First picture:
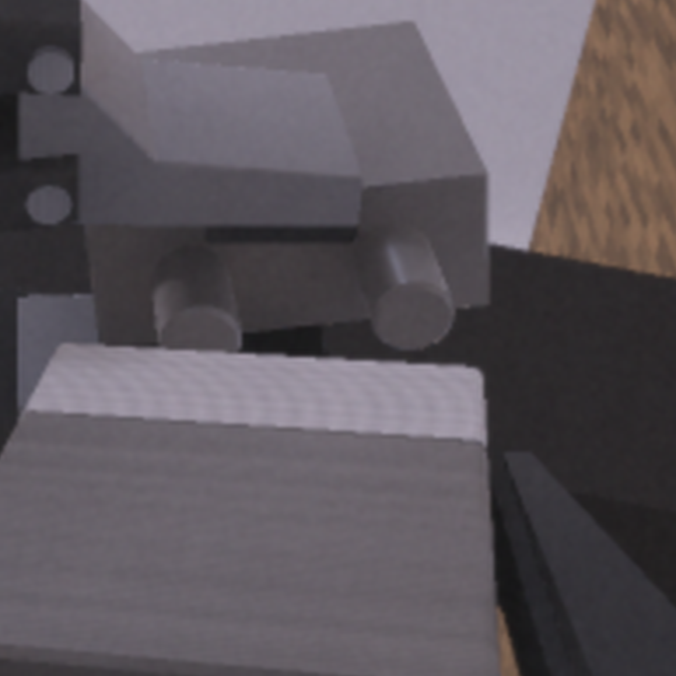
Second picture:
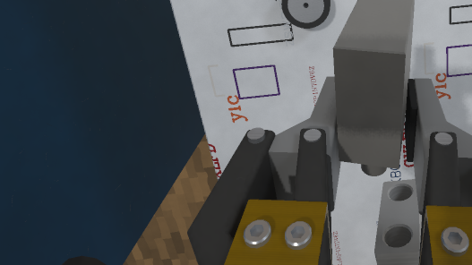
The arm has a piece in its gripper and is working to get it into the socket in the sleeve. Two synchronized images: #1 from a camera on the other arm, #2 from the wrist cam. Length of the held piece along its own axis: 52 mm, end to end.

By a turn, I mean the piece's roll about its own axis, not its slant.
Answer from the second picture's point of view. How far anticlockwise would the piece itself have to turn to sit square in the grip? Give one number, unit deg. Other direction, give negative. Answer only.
7

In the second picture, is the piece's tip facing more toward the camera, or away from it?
away
